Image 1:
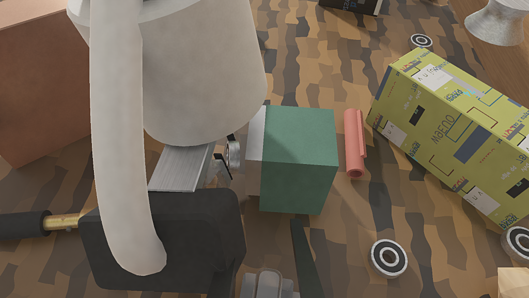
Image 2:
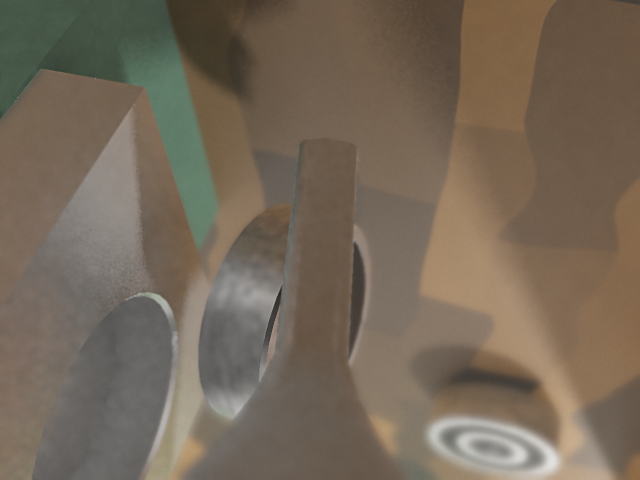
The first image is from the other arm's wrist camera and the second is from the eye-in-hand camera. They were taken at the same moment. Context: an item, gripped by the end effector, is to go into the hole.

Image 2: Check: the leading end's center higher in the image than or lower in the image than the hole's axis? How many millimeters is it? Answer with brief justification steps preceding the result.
Leading end at (265, 311), hole at (116, 424)
Gap along the axis ≈ 6.6 mm
Pushed straight in, it lands at (196, 294)
Its miss has a component of 145.0 px up in the image
Scale that way ≈ 12.46 px/mm
Offset = 145.0 / 12.46 = 11.6 mm
So: 11.6 mm higher
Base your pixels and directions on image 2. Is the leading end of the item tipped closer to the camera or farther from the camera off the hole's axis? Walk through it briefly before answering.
If it were straight, the item would be seen about 75° from end-on
It's seen about 62° from end-on
Its tail end leans 75 - 62 = 13° closer to the camera, so its leading end points farther from the camera
So: Farther
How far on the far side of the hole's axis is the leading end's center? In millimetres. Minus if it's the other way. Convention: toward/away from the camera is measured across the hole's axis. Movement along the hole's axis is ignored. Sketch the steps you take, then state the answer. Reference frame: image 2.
Image 2: leading end at (265, 311), hole at (116, 424)
Image 1: leading end at (237, 157), hole at (248, 148)
Let g be the gap along the axis, d the offset away from image 2's camera, and s the offset downward in image 2
s ≈ -11.6 mm
In image 2 it looks 8.8 mm out along the axis: 0.92 g + 0.4 d + 0.05 s = 8.8
In image 1 it looks 5.8 mm across the axis (down is positive): -0.51 d - 0.86 s = 5.8
Solving: g = 6.6 mm, d = 8.2 mm
So: 8.2
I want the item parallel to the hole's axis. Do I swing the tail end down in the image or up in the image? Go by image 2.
Up
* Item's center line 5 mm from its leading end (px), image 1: (228, 157)
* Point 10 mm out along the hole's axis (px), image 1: (229, 147)
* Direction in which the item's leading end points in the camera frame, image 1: [0.97, 0.02, 0.23]
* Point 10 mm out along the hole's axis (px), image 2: (241, 461)
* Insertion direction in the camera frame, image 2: [-0.96, -0.21, 0.21]
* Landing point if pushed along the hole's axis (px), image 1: (248, 158)
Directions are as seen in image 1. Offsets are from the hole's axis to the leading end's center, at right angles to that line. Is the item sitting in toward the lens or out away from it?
out
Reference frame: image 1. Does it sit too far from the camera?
Yes.
